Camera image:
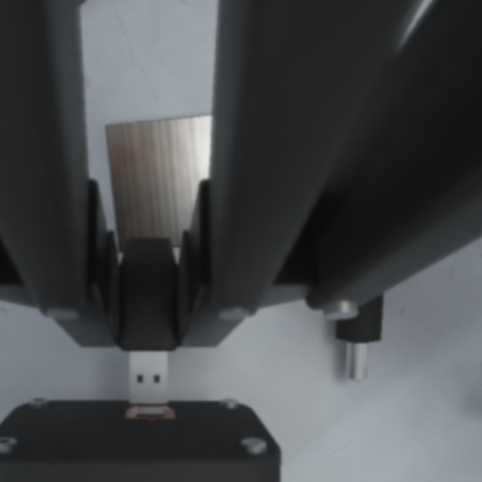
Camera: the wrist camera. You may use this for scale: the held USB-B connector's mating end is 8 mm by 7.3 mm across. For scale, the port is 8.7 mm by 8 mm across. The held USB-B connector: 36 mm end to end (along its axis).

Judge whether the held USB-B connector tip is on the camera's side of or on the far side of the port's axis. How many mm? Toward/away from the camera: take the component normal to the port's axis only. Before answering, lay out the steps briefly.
Tip at (148, 400), port at (150, 411)
Gap along the axis ≈ 2.5 mm
Pushed straight in, it lands at (148, 410)
Its miss has a component of 1.0 px away from the camera
Scale that way ≈ 1.22 px/mm
Offset = 1.0 / 1.22 = 0.8 mm
=> Far side, 0.8 mm

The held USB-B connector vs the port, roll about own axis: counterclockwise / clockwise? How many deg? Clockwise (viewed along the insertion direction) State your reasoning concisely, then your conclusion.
Across its tip, its midline runs from (130, 400) to (166, 400)
Matched to the port, that would run from (130, 400) to (166, 400)
So it's rolled about 0°
=> 0°

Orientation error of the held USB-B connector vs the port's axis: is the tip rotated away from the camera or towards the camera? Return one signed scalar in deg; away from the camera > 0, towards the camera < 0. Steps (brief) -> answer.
If it were straight, the held USB-B connector would be seen about 76° from end-on
It's seen about 76° from end-on
Its back end leans 76 - 76 = 0°
=> 0
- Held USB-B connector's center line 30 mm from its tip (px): (148, 265)
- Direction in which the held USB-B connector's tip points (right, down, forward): [0.00, 0.99, 0.11]
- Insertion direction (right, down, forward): [0.00, 0.99, 0.11]
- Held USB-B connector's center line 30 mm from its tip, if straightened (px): (148, 265)
